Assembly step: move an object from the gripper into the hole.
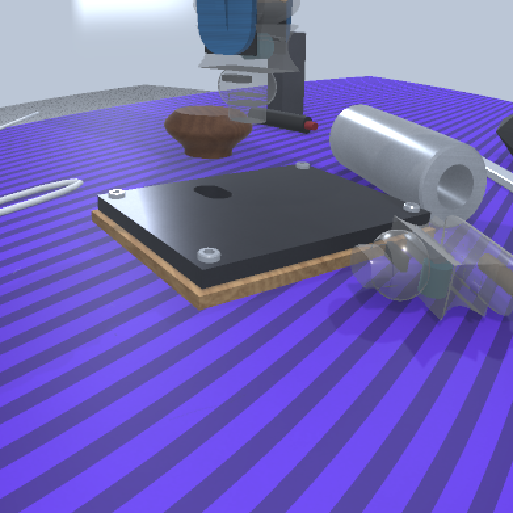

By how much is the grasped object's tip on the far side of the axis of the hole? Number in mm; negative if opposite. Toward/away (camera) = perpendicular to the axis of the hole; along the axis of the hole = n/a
-2.2
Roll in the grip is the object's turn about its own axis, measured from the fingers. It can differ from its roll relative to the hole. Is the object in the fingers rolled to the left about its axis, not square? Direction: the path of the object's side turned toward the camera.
Yes
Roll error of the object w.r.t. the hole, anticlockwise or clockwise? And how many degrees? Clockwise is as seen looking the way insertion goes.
3.6° anticlockwise
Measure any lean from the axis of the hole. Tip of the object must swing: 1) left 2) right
1
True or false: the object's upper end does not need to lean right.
false
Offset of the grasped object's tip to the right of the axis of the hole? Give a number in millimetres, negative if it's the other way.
+12.2
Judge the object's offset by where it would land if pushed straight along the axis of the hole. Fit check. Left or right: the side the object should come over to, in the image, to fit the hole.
Left
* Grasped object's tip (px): (247,120)
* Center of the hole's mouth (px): (212,191)
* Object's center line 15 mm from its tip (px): (246,78)
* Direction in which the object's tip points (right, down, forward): [0.07, 0.90, 0.44]
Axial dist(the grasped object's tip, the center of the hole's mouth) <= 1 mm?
No
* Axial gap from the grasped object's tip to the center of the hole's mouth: 28.1 mm
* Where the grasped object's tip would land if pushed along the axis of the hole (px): (245,195)
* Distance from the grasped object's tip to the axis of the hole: 12.4 mm
